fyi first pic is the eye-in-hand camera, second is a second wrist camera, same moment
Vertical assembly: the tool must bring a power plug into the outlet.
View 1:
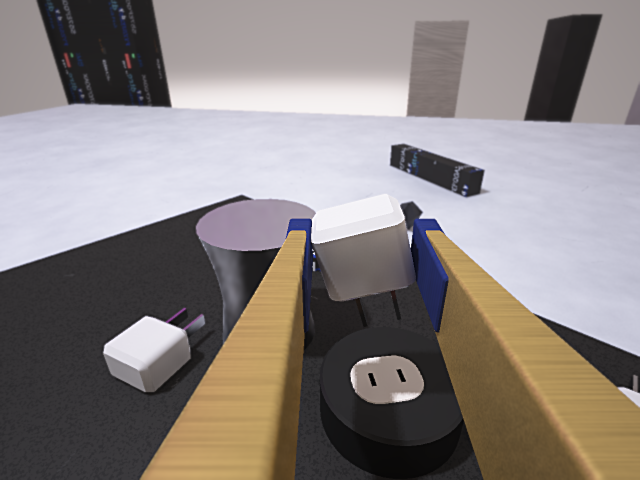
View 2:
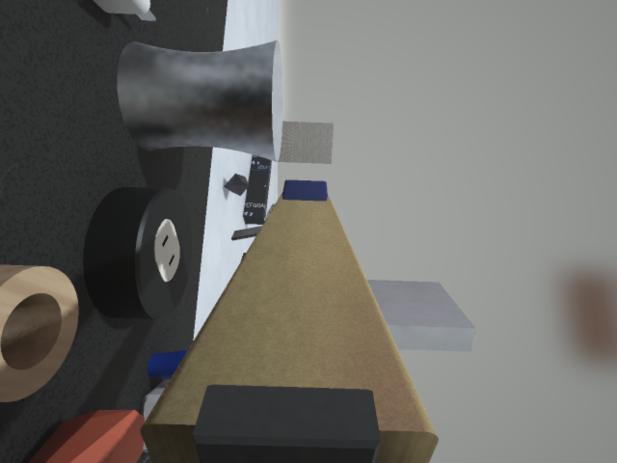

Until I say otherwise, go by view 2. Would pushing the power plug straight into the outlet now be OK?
No. Tilt the power plug's tail end 12° toward the bottom of the picture and 10° further from the camera, pivoting on its leading end. Twist it 10° anticlockwise, as seen from its tail end. Shift the power plug 2.8 mm toward the bottom of the picture and 4.4 mm further from the camera. Then slide it straight in.
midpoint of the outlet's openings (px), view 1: (386, 377)
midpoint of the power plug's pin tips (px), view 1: (381, 318)
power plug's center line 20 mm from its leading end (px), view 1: (370, 276)
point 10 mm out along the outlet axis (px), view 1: (388, 360)
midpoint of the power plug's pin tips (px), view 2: (237, 247)
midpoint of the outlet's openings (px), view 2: (168, 250)
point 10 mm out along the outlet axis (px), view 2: (189, 251)
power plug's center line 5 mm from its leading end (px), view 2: (247, 245)
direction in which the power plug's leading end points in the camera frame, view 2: [-0.97, 0.18, 0.15]
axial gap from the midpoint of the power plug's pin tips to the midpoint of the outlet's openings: 33.6 mm
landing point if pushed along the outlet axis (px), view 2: (165, 244)
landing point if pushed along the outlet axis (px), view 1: (376, 381)
